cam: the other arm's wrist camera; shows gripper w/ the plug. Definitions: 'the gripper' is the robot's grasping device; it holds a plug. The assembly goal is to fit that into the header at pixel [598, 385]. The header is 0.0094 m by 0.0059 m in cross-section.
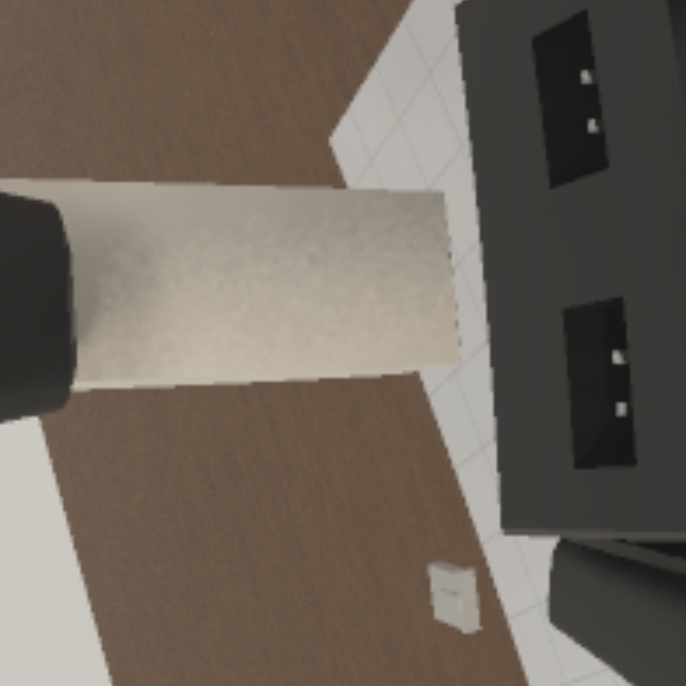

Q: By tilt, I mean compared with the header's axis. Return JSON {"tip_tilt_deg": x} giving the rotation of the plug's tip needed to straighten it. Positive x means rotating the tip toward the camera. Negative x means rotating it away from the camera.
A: {"tip_tilt_deg": 7.5}
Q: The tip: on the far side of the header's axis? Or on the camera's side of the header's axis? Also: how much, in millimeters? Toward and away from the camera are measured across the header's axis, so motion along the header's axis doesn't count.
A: far side, 0.5 mm
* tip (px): (425, 285)
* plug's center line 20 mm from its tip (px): (81, 288)
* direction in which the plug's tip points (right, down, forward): [0.93, 0.02, 0.37]
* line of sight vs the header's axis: 52.4 degrees
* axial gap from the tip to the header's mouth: 11.1 mm
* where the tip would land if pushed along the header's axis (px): (588, 280)
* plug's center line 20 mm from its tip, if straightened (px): (63, 292)
